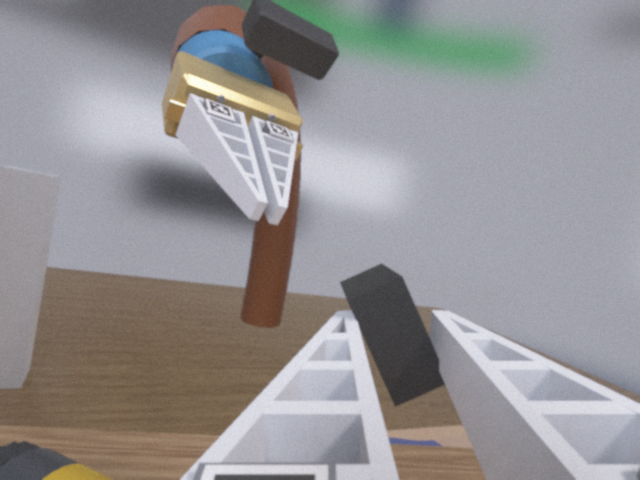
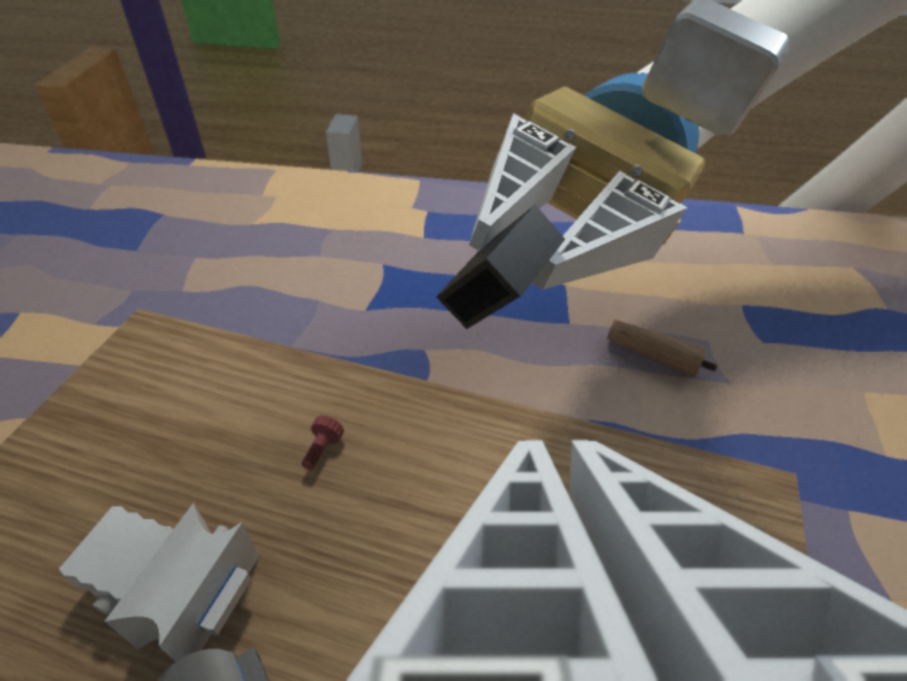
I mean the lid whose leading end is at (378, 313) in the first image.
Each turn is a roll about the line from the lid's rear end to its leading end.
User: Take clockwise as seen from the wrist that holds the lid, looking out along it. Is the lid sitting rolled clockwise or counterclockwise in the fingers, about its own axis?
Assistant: Counterclockwise
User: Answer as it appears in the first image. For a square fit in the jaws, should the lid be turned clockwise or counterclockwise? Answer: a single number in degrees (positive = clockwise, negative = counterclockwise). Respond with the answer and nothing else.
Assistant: 24
